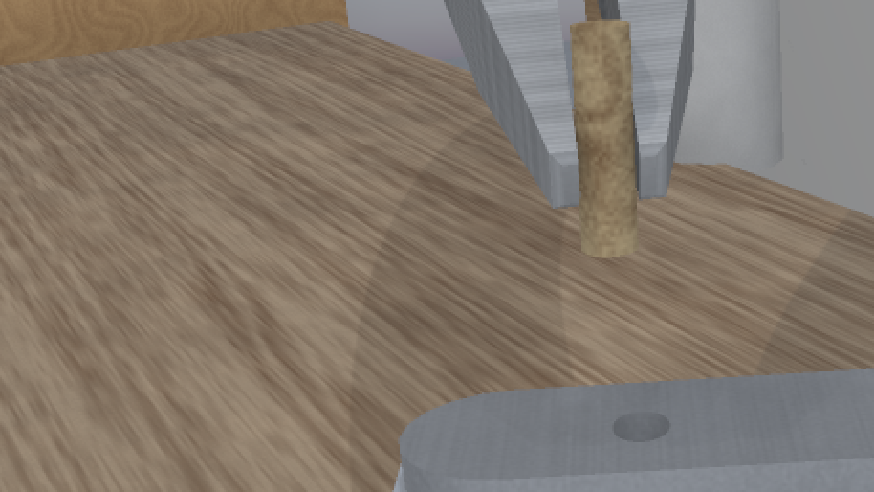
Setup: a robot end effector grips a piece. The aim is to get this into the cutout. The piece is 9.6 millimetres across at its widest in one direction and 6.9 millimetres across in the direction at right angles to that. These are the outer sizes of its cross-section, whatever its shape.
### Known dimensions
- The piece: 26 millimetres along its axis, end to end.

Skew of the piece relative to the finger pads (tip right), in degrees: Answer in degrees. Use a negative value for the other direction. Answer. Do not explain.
-3
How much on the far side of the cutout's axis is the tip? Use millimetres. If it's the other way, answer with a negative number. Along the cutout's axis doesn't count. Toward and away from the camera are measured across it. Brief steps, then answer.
Tip at (609, 248), cutout at (641, 426)
Gap along the axis ≈ 25.0 mm
Pushed straight in, it lands at (622, 437)
Its miss has a component of 9.9 px toward the camera
Scale that way ≈ 3.07 px/mm
Offset = 9.9 / 3.07 = 3.2 mm
=> -3.2
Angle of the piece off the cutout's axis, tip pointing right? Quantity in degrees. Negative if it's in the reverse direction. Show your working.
Tip at (609, 248)
20 mm back along its center line: (602, 79)
If it were straight, that would be at (598, 81)
The difference has a component of 3.8 px right
At about 8.59 px/mm, that's 3.8 / 8.59 = 0.4 mm
Its rear end leans asin(0.4 / 20) = 1° that way, so its tip points left
=> -1
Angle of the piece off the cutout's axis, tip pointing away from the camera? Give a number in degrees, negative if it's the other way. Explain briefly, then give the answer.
If it were straight, the piece would be seen about 73° from end-on
It's seen about 77° from end-on
Its rear end leans 77 - 73 = 4° away from the camera, so its tip points toward the camera
=> -4
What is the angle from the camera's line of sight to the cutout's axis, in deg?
67
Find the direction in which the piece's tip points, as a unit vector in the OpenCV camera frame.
[0.04, 0.93, 0.36]
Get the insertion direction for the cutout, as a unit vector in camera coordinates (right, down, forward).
[0.06, 0.91, 0.42]
